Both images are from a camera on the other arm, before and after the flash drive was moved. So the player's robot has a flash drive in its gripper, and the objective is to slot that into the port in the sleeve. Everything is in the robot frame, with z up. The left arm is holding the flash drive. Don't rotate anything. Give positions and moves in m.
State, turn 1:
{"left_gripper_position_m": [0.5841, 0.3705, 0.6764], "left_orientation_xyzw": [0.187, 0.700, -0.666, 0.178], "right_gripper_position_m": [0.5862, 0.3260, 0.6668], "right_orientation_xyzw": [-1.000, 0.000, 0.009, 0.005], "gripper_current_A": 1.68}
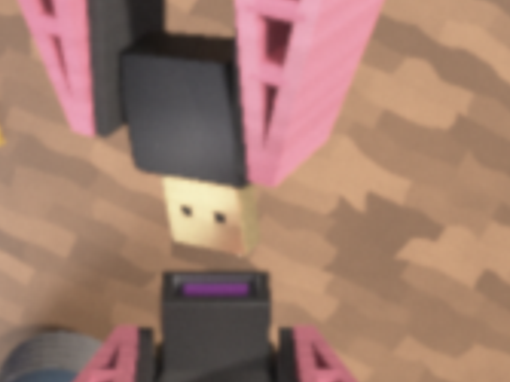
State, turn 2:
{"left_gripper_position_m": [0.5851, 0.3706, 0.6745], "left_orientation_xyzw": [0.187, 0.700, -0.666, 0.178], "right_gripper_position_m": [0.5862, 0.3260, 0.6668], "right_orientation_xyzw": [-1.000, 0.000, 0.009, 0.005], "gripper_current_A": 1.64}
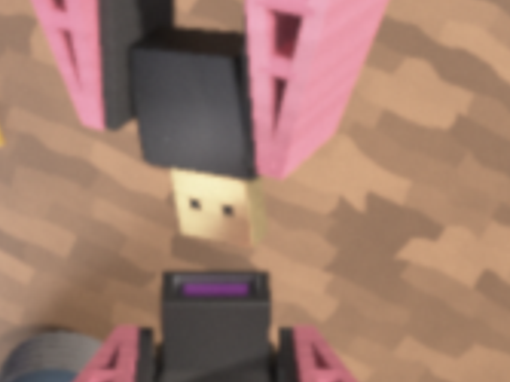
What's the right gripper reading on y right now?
0.3260
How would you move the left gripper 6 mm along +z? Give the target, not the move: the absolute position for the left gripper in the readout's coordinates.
[0.5851, 0.3706, 0.6805]
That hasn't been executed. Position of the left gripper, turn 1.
[0.5841, 0.3705, 0.6764]
